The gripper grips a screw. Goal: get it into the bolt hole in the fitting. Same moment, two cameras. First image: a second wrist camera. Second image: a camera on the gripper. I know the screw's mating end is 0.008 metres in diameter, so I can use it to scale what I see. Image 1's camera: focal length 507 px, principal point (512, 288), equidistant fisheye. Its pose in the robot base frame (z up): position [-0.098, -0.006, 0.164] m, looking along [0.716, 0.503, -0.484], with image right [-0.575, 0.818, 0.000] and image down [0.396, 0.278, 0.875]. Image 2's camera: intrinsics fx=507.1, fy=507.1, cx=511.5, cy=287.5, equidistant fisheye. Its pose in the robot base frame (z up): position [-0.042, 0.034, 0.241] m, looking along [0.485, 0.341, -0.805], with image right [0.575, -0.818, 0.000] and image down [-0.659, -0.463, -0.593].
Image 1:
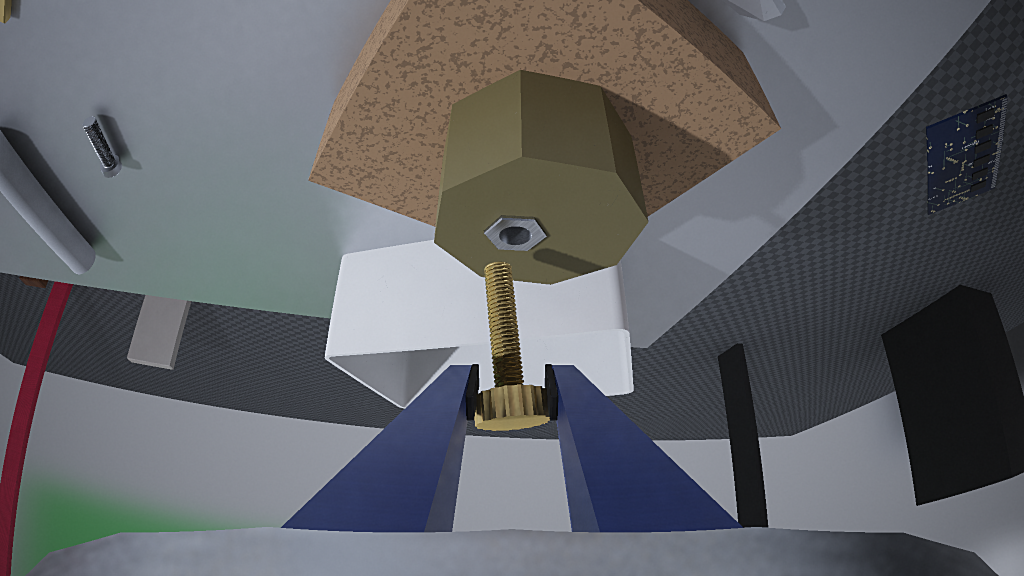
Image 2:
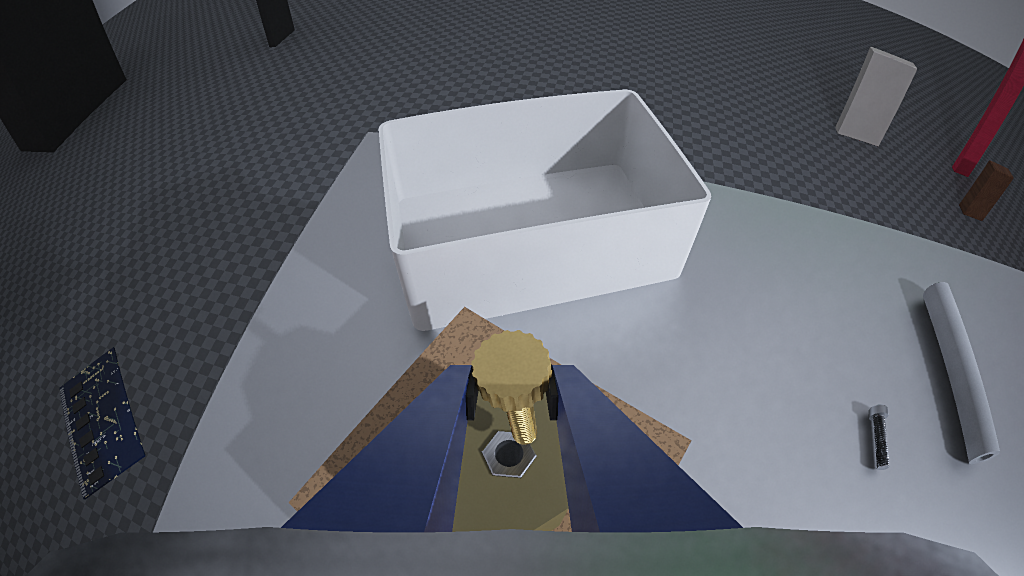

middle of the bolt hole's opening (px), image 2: (509, 453)
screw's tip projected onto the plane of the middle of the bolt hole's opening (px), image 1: (498, 243)
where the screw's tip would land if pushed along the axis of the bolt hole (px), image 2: (524, 442)
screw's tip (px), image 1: (497, 267)
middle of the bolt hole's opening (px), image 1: (515, 235)
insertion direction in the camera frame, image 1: [0.00, -0.88, 0.48]

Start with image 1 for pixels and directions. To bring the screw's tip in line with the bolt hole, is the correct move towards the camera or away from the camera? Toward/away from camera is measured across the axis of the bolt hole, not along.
towards

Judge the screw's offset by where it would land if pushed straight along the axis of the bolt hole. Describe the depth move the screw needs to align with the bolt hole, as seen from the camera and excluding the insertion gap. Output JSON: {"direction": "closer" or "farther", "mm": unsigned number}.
{"direction": "closer", "mm": 4}
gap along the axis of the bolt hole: 8 mm
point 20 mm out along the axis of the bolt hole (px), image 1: (515, 297)

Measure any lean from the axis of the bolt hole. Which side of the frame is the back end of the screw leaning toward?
Right

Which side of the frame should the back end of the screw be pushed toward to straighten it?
Left
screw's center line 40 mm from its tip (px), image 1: (511, 406)
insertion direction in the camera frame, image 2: [0.00, 0.59, 0.81]

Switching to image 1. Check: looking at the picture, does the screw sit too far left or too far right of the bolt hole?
Too far left
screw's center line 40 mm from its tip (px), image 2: (512, 371)

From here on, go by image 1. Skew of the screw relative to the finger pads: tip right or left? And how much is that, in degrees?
left, 5.6°

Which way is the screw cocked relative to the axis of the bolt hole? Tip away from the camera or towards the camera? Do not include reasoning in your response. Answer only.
towards

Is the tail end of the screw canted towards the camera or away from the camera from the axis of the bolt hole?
away
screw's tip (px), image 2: (524, 433)
